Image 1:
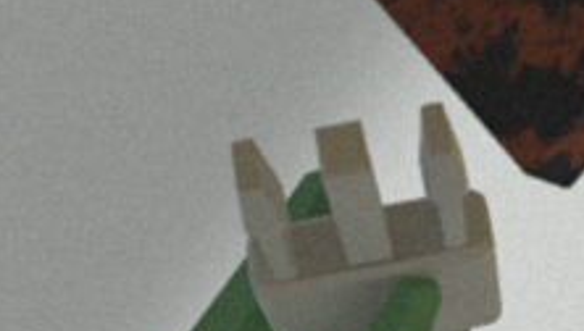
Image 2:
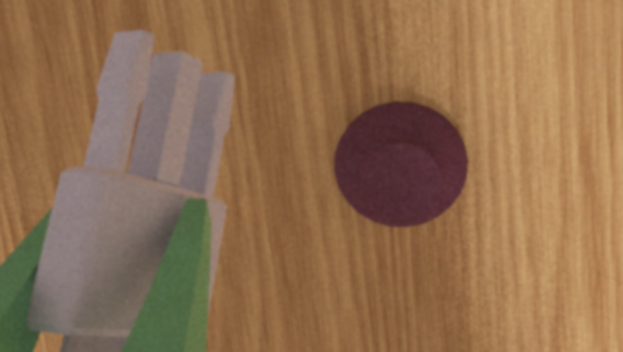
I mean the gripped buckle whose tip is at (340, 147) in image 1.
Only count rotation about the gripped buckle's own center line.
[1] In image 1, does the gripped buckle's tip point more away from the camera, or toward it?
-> Toward
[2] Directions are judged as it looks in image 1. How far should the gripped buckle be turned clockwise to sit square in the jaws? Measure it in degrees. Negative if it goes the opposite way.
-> -25.4
